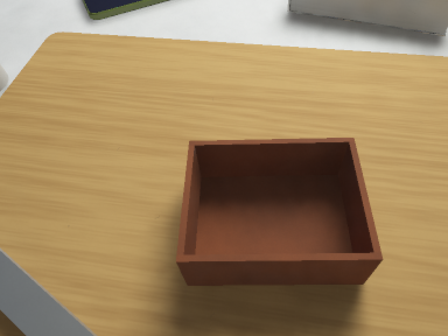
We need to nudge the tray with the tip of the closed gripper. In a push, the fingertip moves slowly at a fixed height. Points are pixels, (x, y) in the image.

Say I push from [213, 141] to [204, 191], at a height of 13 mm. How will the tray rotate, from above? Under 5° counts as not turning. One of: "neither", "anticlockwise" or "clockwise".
anticlockwise

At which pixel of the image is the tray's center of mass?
[272, 213]

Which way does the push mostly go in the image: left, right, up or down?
down
